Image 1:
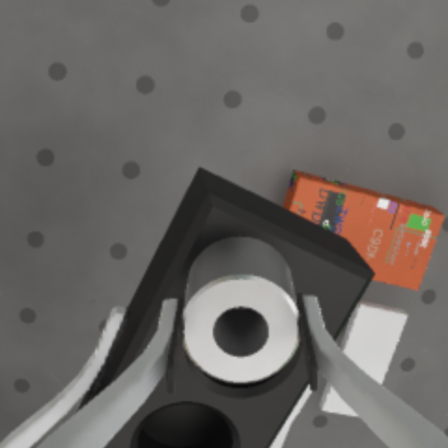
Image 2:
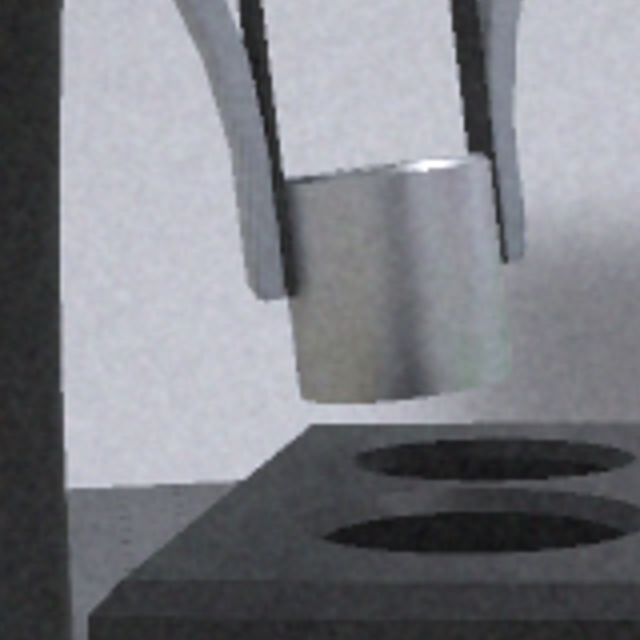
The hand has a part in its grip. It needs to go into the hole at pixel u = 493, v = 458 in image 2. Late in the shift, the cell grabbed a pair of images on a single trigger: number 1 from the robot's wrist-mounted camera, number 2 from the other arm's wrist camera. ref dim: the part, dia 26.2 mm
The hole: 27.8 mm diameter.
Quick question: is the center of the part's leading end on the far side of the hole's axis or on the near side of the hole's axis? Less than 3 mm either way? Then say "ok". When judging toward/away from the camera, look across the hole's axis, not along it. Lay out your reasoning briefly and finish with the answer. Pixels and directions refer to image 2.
Image 2: leading end at [407, 382], hole at [493, 458]
Image 1: leading end at [239, 286], hole at [244, 347]
Let g be the gap along the axis, d the offset away from image 2's camera, and s the offset to the right in image 2
s ≈ -9.9 mm
In image 2 it looks 9.3 mm out along the axis: 0.99 g + 0.15 d = 9.3
In image 1 it looks -14.8 mm out along the axis: 0.46 g - 0.7 d + 0.55 s = -14.8
Solving: g = 6.7 mm, d = 17.8 mm
So: far side
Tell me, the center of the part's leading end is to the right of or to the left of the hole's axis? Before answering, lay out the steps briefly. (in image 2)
Leading end at [407, 382], hole at [493, 458]
Gap along the axis ≈ 6.8 mm
Pushed straight in, it lands at [407, 437]
Its miss has a component of 84.6 px left
Scale that way ≈ 8.56 px/mm
Offset = 84.6 / 8.56 = 9.9 mm
So: left
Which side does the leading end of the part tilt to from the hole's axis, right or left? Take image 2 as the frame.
right
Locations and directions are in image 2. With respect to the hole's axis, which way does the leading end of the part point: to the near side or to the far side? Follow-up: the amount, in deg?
far side, 3°
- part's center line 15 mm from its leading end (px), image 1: [240, 310]
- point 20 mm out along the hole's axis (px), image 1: [254, 382]
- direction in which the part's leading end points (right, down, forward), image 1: [0.01, -0.36, 0.93]
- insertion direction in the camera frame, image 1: [-0.11, -0.35, 0.93]
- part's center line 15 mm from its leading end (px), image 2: [392, 260]
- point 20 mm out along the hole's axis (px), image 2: [491, 278]
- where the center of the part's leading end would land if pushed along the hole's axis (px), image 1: [236, 276]
